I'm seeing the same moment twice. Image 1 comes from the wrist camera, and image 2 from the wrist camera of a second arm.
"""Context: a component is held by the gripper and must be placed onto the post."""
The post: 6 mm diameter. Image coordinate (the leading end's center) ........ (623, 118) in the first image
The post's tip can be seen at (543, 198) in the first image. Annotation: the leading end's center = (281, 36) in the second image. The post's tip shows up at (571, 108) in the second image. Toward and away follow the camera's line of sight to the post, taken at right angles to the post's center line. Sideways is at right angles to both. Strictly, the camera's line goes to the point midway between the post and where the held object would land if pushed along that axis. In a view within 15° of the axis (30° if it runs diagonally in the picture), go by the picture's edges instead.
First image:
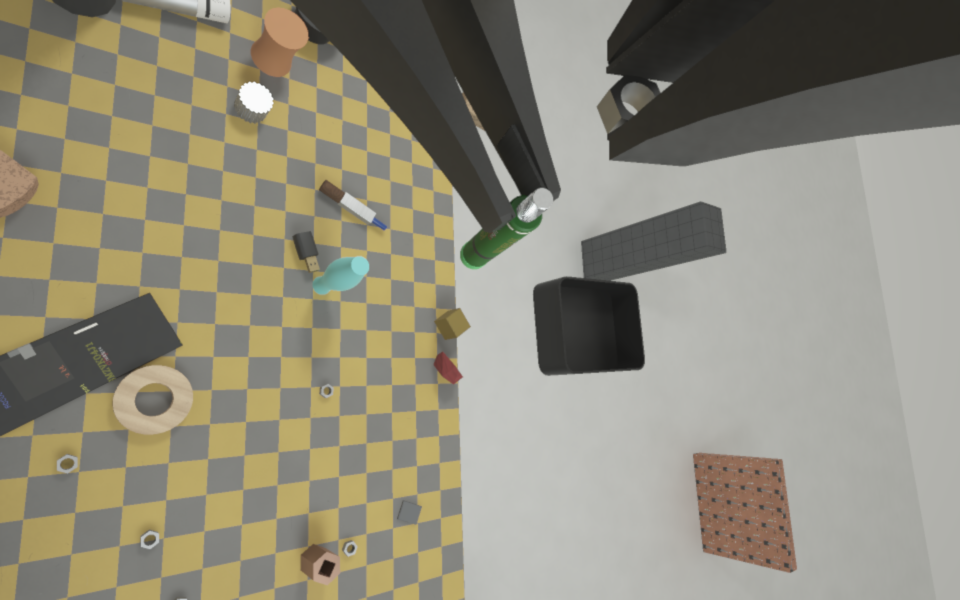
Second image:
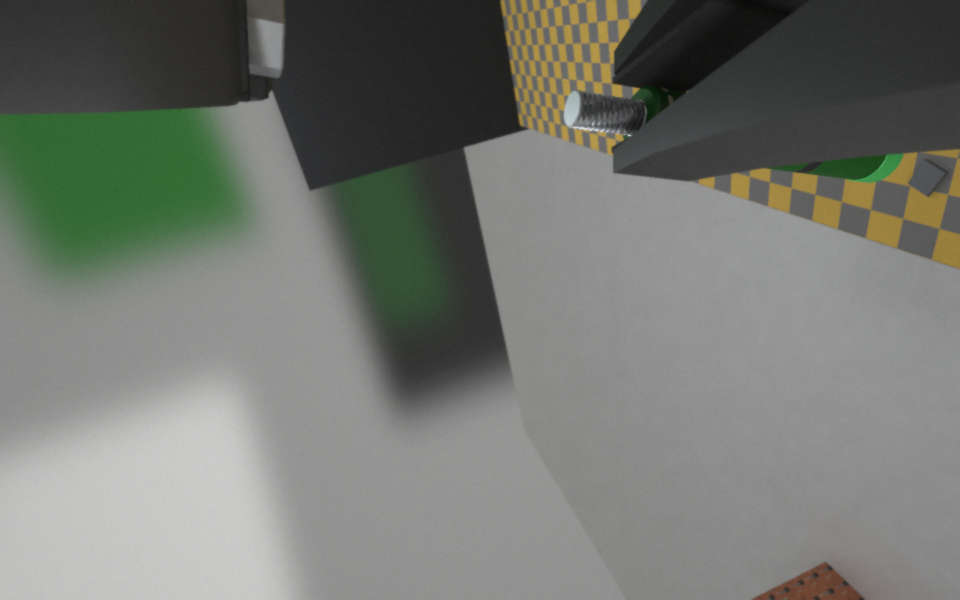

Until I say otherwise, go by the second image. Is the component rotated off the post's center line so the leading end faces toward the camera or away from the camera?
away
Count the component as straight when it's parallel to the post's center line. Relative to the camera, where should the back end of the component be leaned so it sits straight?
Away from the camera
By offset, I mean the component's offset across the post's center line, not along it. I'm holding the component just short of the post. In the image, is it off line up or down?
up
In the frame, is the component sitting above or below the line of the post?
Above
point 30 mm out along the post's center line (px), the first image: (600, 151)
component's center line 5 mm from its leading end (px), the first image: (639, 100)
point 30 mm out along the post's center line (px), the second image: (387, 80)
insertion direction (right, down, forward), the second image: [0.95, 0.02, 0.30]
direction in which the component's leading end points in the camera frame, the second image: [0.91, -0.01, 0.42]
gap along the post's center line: 4.45 cm
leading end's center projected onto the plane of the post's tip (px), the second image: (575, 86)
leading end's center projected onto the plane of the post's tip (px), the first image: (531, 198)
